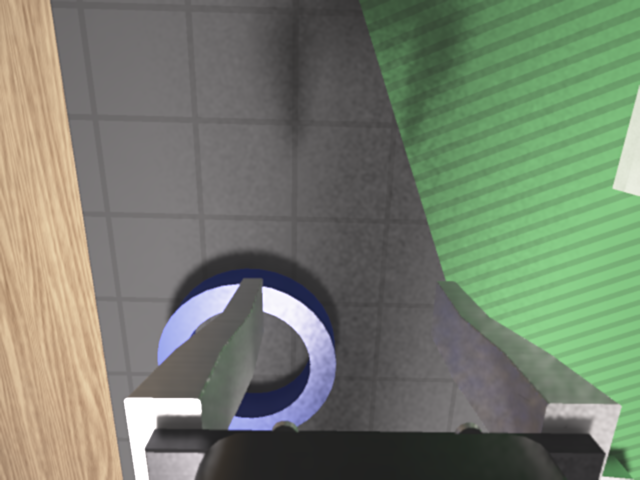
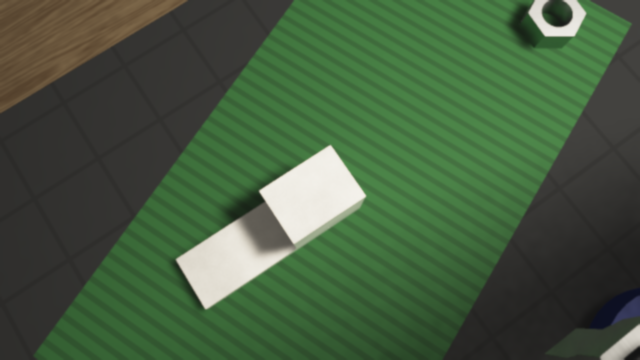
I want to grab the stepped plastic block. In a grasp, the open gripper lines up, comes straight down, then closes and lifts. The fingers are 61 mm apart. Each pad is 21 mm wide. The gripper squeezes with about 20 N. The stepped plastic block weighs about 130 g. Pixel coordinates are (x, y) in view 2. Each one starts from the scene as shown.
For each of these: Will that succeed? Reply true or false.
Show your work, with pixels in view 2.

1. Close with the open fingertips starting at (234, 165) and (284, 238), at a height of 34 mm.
Way in: a finger hits the stepped plastic block at (296, 226).
Answer: false

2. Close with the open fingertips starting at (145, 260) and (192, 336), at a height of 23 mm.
Way in: clear.
Between the pads: nothing. They close 79 mm to the side of it.
Answer: false

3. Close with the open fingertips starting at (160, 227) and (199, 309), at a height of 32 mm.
Way in: clear.
Between the pads: nothing. They close 22 mm short of it.
Answer: false

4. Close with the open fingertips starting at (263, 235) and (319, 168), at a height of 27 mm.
Way in: a finger hits the stepped plastic block at (332, 169).
Answer: false
